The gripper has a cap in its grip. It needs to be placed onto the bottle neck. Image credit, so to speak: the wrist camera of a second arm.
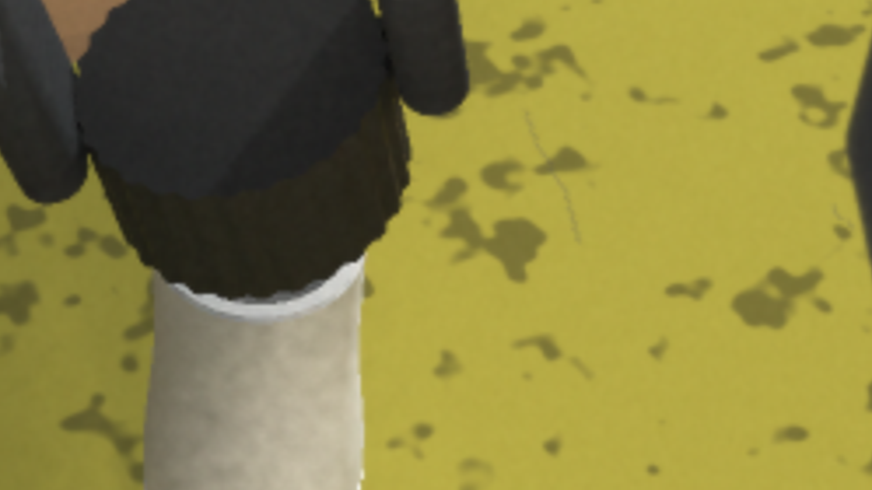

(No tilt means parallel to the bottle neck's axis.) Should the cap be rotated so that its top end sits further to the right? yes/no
yes
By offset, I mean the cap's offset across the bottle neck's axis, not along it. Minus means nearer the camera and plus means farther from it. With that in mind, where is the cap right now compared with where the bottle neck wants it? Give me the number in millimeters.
-7.0 mm
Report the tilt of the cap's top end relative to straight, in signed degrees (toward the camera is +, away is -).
+7°
